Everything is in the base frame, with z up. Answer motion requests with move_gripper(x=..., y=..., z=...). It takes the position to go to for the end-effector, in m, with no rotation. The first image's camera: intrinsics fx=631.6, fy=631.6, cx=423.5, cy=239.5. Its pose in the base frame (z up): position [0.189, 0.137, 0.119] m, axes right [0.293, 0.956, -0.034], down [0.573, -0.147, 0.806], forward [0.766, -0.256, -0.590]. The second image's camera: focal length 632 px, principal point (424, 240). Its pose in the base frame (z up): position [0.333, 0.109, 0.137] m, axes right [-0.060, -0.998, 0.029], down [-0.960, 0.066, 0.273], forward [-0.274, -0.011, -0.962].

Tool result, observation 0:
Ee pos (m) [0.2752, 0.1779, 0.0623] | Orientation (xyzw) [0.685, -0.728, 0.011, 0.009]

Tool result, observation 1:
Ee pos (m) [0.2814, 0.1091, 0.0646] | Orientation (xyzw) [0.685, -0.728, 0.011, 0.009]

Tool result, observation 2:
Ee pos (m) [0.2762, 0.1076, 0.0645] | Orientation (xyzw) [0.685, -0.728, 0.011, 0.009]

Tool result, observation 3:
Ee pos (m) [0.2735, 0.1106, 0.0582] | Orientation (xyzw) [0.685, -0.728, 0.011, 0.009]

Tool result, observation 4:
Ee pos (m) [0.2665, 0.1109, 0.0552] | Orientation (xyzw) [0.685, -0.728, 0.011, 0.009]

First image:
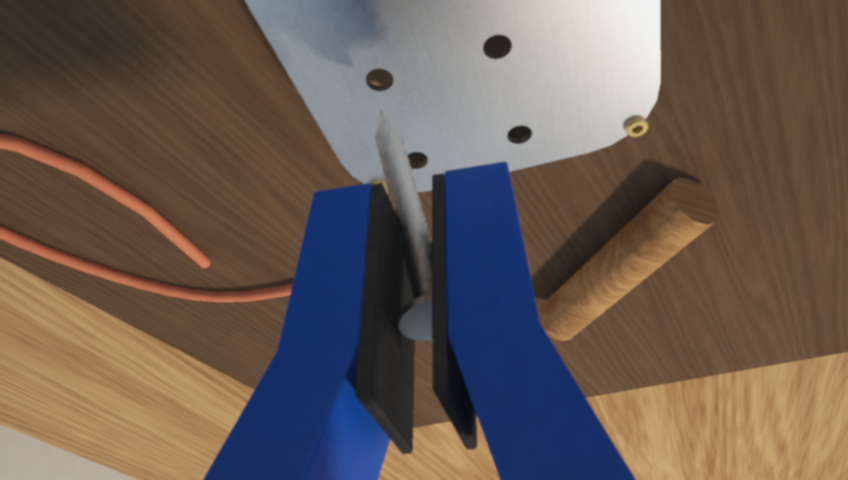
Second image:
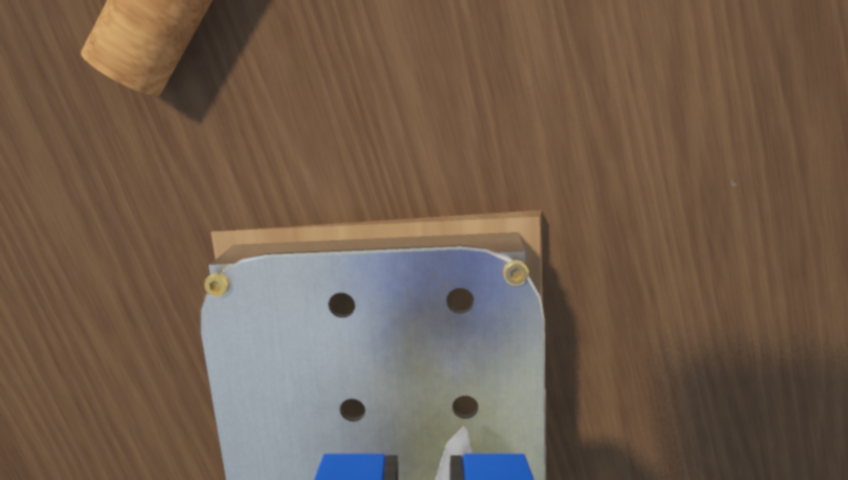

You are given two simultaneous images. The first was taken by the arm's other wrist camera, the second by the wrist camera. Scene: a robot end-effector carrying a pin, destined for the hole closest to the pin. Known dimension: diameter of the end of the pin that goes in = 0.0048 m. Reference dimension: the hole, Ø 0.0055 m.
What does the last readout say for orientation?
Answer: [0.685, -0.728, 0.011, 0.009]

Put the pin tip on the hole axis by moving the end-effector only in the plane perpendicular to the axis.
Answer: move_gripper(x=0.2659, y=0.1107, z=0.0552)

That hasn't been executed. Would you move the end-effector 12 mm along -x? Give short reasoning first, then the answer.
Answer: Now at [0.2665, 0.1109, 0.0552]
Move by [-0.0120, 0.0000, 0.0000]
x: 0.2665 - 0.0120 = 0.2545
y: 0.1109 + 0.0000 = 0.1109
z: 0.0552 + 0.0000 = 0.0552
=> move_gripper(x=0.2545, y=0.1109, z=0.0552)
